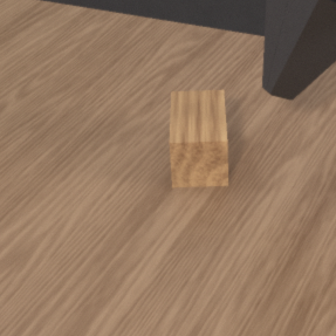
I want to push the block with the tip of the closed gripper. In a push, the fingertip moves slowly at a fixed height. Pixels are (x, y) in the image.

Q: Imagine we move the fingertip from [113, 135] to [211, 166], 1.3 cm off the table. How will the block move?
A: It slides, and turns counterclockwise by about 30° (seen from above).
